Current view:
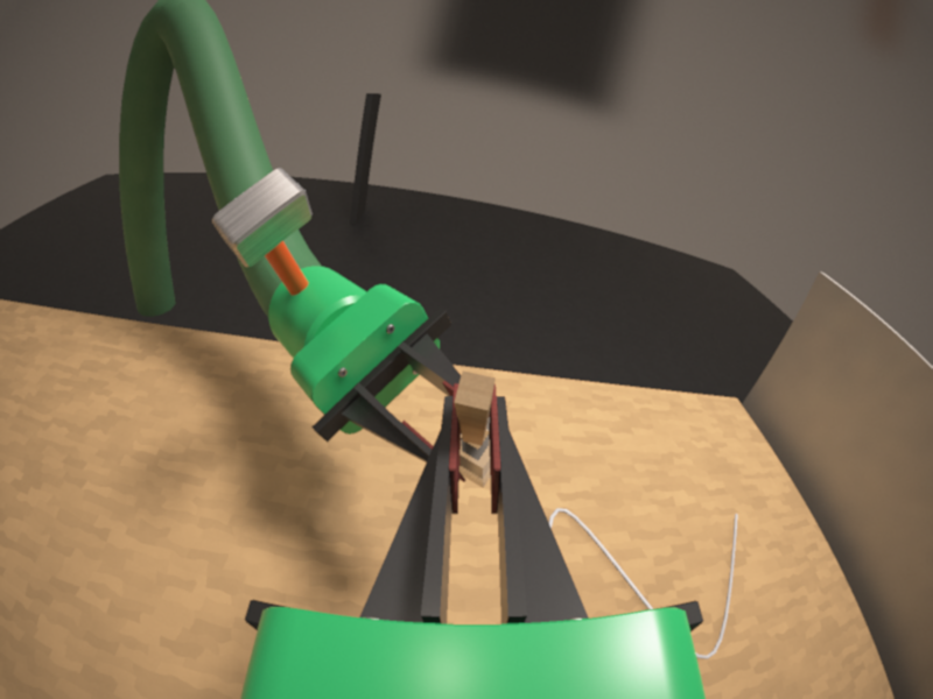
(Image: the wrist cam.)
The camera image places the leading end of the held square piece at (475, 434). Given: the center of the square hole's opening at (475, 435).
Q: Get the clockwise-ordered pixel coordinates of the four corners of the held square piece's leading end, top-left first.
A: (467, 422), (486, 426), (482, 445), (463, 441)

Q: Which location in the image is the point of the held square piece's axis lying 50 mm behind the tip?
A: (475, 409)

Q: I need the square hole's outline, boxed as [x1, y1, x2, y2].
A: [460, 421, 489, 449]

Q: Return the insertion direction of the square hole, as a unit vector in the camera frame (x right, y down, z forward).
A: [0.02, 0.51, 0.86]

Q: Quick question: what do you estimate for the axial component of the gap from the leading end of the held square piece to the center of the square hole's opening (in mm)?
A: 1.4 mm

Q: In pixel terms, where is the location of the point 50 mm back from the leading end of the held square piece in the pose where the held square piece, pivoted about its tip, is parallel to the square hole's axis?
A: (474, 381)

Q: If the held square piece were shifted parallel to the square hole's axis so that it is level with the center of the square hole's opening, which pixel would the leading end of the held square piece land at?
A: (475, 435)

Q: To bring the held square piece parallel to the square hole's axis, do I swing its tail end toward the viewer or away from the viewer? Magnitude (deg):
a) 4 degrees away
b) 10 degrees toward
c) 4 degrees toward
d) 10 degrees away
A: d

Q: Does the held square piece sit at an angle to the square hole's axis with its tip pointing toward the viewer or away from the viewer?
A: Away

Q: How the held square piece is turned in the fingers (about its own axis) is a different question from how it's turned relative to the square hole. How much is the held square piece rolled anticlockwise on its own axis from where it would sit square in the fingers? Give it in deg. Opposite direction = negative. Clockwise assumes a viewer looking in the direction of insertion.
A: -13

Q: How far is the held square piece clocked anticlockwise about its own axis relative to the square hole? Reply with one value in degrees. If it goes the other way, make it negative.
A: +19

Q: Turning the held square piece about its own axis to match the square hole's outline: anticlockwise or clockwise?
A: Clockwise

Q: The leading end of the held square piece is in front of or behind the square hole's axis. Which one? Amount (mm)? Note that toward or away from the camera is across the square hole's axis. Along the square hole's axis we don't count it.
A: Behind, 0.1 mm
